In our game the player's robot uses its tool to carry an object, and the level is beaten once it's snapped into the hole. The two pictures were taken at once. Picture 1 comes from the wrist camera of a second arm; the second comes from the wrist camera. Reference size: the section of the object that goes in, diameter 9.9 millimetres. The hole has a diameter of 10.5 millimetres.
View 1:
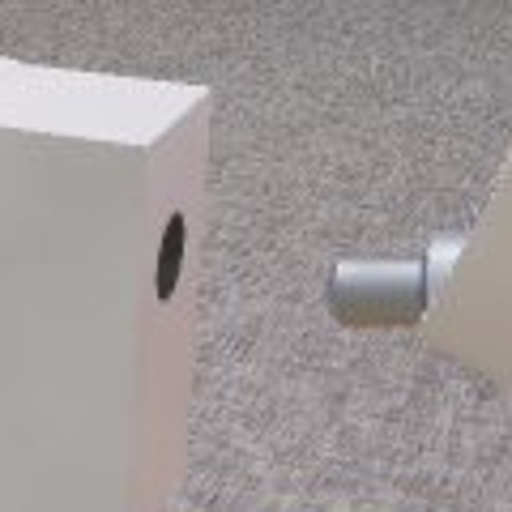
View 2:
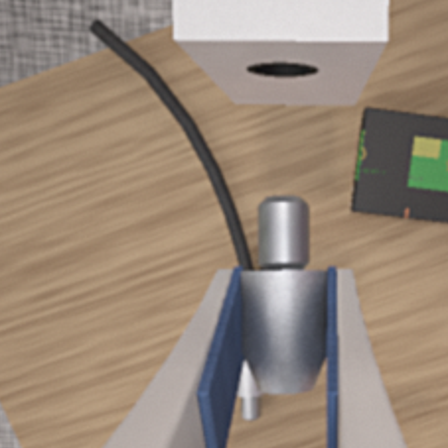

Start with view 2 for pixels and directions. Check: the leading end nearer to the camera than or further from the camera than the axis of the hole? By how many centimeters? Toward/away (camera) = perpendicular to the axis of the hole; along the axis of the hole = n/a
further, 0.09 cm
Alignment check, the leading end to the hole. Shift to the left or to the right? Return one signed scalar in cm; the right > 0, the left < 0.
0.02
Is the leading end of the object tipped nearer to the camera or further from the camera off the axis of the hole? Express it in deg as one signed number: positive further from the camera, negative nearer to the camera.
9
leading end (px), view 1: (332, 289)
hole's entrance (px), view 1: (170, 256)
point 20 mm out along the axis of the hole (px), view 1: (309, 279)
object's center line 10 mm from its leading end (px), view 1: (406, 290)
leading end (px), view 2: (283, 197)
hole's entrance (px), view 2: (282, 70)
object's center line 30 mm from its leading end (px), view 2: (285, 354)
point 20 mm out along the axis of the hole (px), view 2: (284, 180)
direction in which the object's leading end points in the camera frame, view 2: [-0.02, -1.00, 0.00]
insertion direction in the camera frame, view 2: [0.00, -0.99, -0.16]
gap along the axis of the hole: 2.33 cm
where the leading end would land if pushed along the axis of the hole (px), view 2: (281, 71)
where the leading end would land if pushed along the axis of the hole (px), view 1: (169, 262)
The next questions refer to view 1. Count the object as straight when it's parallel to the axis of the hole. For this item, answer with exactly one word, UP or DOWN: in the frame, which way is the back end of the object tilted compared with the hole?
UP
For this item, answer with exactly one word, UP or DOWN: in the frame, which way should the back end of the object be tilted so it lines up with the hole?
DOWN
